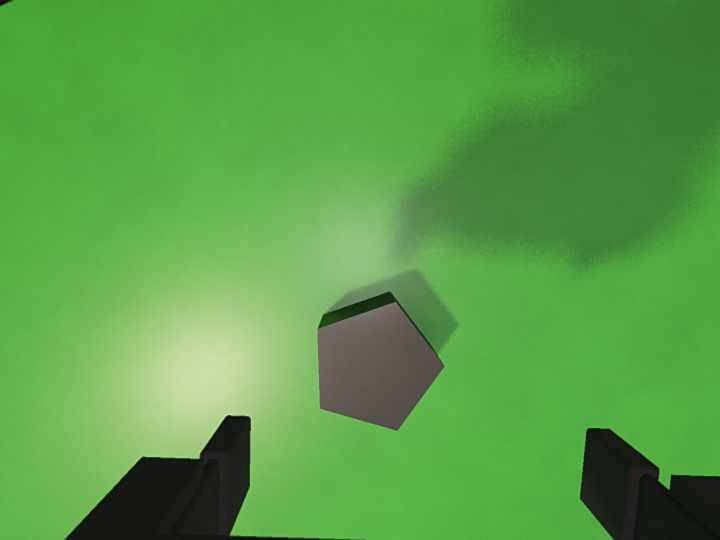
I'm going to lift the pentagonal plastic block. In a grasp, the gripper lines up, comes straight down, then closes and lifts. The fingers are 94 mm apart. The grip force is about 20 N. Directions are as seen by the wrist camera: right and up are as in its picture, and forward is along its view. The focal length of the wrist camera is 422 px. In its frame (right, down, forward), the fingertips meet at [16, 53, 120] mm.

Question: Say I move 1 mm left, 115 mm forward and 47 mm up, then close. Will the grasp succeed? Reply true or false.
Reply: false

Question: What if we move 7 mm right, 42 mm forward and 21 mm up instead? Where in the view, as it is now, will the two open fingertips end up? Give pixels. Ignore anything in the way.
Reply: [298, 350] and [543, 359]

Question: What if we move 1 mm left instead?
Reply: [246, 452] and [578, 463]
